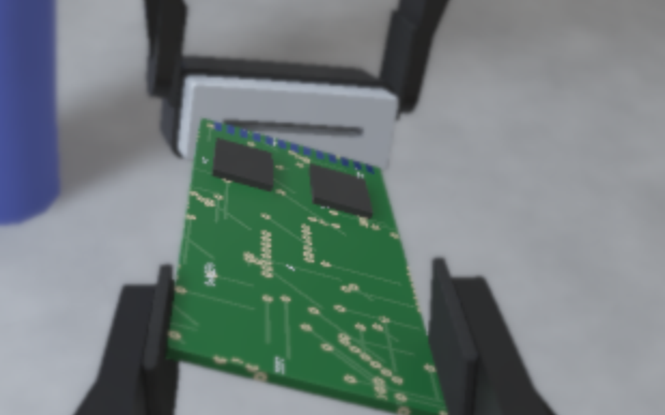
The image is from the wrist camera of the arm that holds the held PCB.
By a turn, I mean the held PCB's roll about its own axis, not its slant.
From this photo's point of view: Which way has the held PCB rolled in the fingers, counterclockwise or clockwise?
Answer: Clockwise
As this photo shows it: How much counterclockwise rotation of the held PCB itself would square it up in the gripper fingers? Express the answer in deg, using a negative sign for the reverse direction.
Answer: 18
